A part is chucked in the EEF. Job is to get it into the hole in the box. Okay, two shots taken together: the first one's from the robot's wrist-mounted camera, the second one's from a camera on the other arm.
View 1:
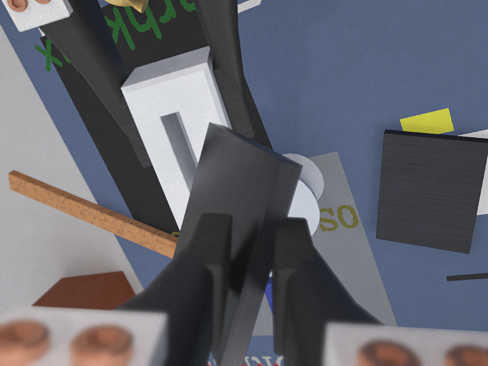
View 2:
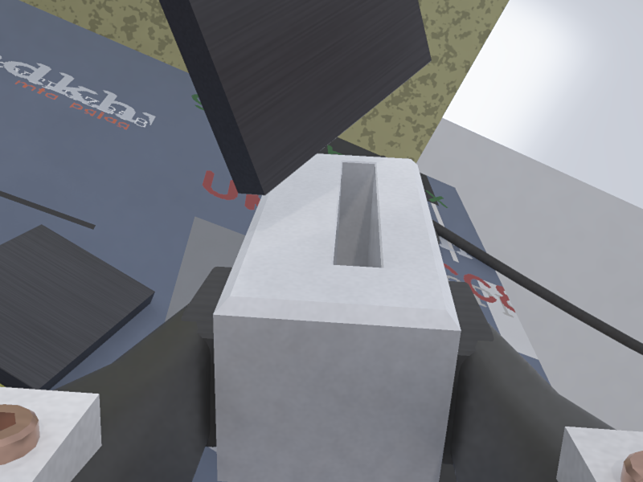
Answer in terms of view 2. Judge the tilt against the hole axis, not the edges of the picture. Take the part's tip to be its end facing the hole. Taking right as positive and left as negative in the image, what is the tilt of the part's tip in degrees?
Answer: 19°

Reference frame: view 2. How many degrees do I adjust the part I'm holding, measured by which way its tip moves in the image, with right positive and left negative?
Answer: -19°

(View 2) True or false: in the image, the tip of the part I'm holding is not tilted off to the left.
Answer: True

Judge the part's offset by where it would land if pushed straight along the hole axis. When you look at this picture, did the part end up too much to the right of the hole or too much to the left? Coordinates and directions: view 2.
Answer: left

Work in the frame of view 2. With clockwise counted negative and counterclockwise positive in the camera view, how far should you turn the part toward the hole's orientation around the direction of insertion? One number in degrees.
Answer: +35°

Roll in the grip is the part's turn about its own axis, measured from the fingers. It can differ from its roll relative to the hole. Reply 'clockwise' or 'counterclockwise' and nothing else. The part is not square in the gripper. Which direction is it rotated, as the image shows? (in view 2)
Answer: clockwise

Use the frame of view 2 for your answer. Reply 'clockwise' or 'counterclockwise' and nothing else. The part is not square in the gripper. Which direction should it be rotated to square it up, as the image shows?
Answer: counterclockwise

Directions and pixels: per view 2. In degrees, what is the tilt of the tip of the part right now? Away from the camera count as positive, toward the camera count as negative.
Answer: +8°

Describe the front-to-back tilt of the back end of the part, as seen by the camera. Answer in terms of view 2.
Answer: Leaning toward the camera

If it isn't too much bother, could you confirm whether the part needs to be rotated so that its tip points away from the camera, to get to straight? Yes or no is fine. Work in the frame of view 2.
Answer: No
